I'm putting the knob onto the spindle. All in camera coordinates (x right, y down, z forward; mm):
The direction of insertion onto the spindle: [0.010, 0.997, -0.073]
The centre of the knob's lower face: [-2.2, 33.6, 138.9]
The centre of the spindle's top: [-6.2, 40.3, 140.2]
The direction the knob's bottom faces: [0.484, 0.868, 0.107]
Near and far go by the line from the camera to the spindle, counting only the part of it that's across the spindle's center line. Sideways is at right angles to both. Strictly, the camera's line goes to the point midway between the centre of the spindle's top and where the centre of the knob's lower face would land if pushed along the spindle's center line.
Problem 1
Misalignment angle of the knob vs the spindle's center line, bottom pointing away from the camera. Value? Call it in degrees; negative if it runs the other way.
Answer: +10

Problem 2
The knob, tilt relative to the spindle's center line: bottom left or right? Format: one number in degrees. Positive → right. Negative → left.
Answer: +29

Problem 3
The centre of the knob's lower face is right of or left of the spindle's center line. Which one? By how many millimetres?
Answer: right, 4.1 mm

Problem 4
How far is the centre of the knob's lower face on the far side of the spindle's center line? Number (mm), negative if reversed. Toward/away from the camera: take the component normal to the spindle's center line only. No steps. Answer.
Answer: -1.9
